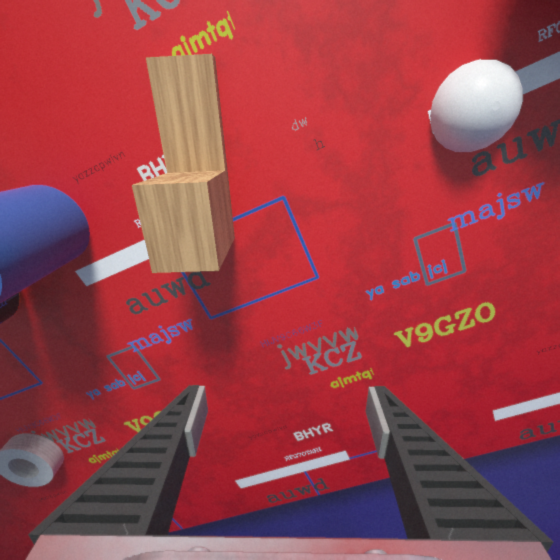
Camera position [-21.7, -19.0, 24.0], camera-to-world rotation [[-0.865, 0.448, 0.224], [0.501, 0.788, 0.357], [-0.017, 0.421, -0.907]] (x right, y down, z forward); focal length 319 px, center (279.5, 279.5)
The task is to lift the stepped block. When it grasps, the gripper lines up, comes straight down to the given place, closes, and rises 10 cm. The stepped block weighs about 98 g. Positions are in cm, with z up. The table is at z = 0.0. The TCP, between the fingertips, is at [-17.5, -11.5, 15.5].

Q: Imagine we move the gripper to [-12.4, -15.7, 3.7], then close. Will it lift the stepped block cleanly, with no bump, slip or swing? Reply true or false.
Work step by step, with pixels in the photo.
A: Open fingertips: [149, 253] and [232, 253]
Their height above the table: 3.7 cm
Way in: clear.
The fingers overlap it by 2.9 cm from their tips.
Width at the pads: 3.9 cm
Once gripped, the pads press on it head-on.
Weight: about 98 g
Center of mass: [192, 200], 3.4 cm horizontally from the middle of where it's gripped
The pads can hold that.
Answer: true

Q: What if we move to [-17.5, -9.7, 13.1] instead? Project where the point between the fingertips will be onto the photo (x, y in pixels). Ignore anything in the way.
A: [307, 385]

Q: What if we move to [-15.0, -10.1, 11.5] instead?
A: [258, 375]
